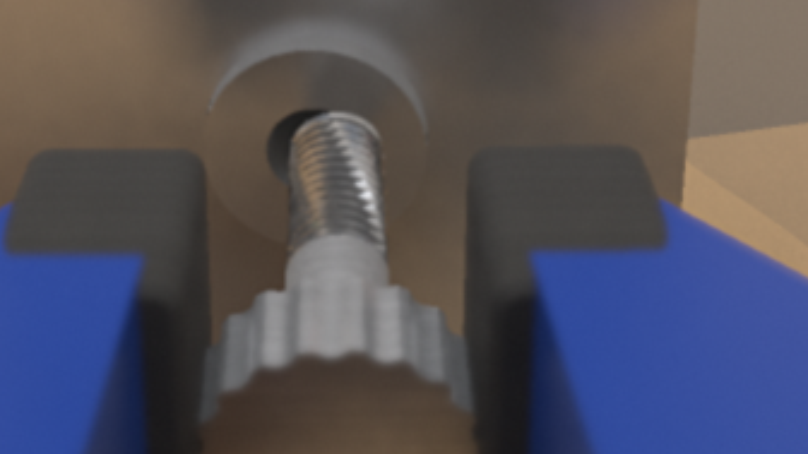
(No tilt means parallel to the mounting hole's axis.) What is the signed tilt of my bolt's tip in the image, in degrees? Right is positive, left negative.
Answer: -4.1°
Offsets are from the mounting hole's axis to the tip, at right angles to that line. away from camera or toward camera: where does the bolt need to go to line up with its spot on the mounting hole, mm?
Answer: away from camera, 2.7 mm
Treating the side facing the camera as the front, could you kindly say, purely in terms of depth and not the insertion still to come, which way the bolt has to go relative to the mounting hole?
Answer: Toward the back
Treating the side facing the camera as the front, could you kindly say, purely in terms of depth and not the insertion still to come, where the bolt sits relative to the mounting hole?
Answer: In front of it
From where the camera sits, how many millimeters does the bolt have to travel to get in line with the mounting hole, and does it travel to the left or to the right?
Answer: 1.4 mm, to the left
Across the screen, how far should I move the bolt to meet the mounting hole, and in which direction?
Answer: 1.4 mm to the left
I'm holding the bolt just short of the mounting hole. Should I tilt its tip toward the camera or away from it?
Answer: Away from the camera.
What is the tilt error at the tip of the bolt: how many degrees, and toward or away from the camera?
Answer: 6.2° toward the camera
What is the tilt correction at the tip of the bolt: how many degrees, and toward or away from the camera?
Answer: 6.2° away from the camera
